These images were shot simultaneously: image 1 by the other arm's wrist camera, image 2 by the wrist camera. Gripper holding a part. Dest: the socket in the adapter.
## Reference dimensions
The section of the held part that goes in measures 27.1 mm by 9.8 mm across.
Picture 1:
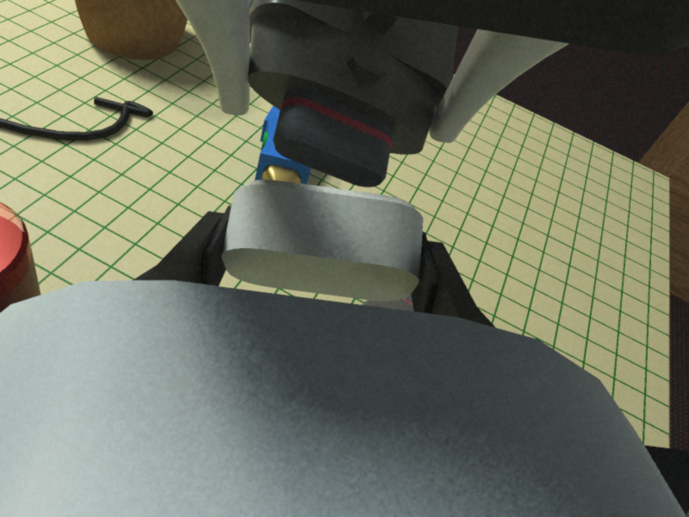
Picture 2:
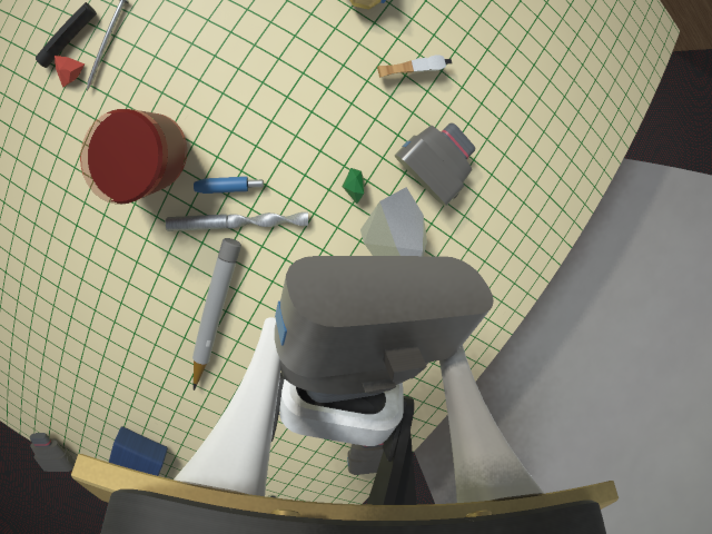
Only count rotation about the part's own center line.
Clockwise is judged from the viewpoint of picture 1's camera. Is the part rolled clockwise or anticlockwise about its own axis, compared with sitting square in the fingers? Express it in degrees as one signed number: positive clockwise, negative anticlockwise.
+18
